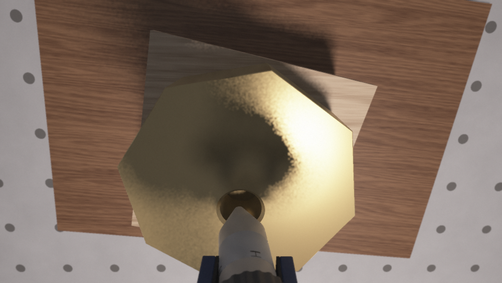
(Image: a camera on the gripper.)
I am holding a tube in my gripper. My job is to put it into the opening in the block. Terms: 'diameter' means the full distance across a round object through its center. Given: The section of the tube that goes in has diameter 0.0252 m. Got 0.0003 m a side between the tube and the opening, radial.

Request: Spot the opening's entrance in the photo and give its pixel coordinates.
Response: (240, 210)

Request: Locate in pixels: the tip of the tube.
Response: (239, 210)

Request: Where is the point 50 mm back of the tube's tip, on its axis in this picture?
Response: (247, 278)

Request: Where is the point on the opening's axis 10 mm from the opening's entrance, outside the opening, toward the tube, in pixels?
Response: (240, 220)

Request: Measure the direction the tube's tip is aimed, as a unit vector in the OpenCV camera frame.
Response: [-0.12, -0.36, 0.92]

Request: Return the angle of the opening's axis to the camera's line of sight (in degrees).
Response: 35.2°

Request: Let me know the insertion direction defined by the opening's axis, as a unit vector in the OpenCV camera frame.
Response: [0.00, -0.36, 0.93]

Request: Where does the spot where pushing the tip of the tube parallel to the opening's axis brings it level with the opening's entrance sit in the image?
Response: (239, 210)

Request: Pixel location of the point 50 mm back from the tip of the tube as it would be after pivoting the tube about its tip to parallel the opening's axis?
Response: (234, 278)

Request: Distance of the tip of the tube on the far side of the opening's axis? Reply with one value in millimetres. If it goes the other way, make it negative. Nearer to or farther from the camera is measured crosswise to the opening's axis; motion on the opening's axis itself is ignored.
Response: -0.1

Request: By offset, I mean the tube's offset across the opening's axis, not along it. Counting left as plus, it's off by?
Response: 1.0 mm

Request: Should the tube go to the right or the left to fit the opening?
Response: It should go to the right.

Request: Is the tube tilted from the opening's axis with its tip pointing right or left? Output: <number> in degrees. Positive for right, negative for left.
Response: -6.6
